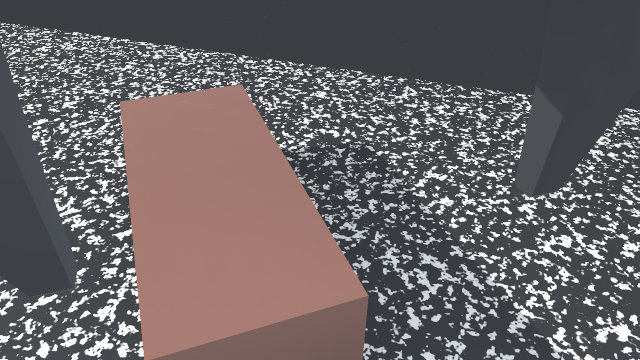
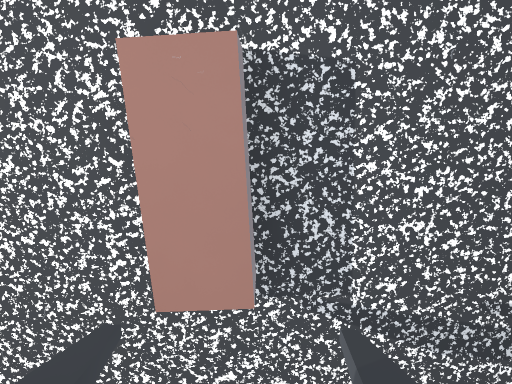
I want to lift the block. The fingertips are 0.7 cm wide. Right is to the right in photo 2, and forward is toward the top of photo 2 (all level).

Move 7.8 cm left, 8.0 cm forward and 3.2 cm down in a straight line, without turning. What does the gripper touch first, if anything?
The block
